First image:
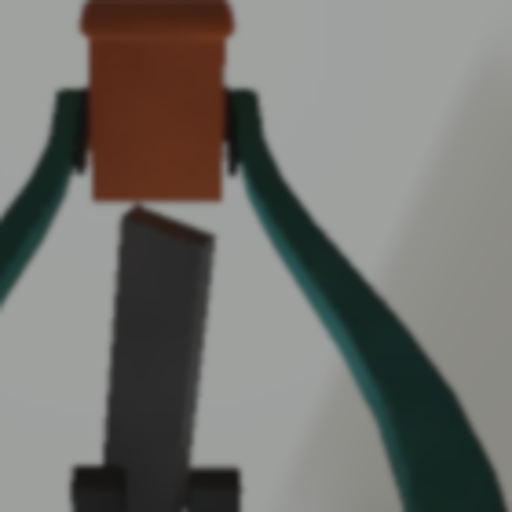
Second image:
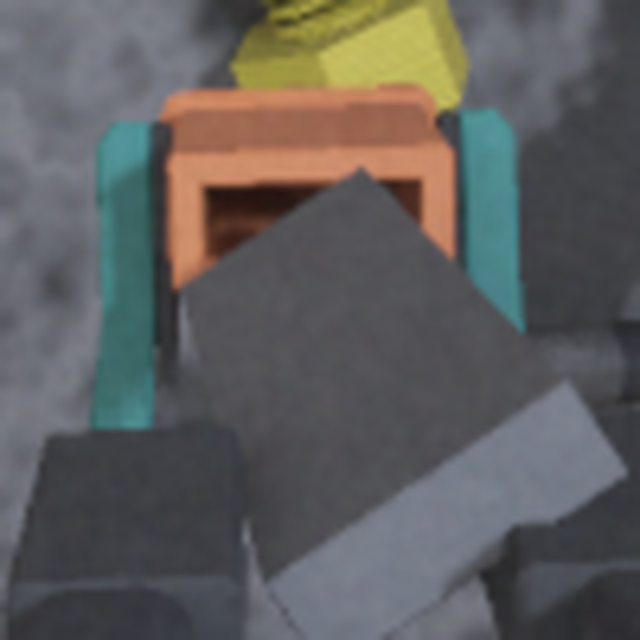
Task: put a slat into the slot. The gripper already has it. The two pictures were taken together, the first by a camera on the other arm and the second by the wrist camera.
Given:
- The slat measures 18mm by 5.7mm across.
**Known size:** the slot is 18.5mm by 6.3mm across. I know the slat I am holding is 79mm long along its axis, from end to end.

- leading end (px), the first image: (168, 224)
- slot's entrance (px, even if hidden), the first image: (156, 188)
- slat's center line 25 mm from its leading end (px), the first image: (157, 333)
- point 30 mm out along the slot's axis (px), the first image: (156, 320)
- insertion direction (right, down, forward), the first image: [-0.01, -0.93, -0.37]
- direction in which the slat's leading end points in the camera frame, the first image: [0.07, -0.92, -0.37]
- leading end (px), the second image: (289, 254)
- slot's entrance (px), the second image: (312, 219)
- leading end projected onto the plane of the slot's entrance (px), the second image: (287, 240)
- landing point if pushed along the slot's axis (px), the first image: (168, 192)
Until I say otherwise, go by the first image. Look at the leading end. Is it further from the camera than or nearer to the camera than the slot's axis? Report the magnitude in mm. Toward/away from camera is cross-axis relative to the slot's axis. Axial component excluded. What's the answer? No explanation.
1.7 mm nearer
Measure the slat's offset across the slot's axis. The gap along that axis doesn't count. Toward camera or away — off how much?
1.7 mm toward the camera.
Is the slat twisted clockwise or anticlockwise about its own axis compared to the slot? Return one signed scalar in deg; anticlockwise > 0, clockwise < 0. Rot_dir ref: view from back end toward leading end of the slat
31
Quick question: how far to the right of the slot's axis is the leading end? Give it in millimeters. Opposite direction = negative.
2.2
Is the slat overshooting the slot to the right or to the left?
right
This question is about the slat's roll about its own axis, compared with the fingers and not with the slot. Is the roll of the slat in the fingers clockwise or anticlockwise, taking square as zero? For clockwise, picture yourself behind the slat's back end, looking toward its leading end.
anticlockwise
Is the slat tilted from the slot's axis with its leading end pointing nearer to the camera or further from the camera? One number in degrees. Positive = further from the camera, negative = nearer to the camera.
0
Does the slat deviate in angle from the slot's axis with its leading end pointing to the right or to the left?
right
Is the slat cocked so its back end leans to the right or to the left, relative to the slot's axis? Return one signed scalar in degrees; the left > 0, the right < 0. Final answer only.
4
